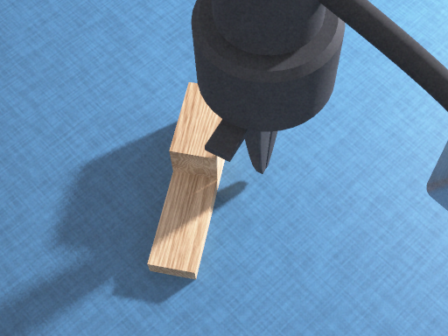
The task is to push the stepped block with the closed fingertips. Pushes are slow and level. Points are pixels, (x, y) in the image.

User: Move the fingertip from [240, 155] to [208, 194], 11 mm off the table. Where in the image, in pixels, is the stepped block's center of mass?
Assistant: [198, 159]

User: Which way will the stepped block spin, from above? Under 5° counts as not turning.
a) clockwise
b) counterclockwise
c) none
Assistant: a
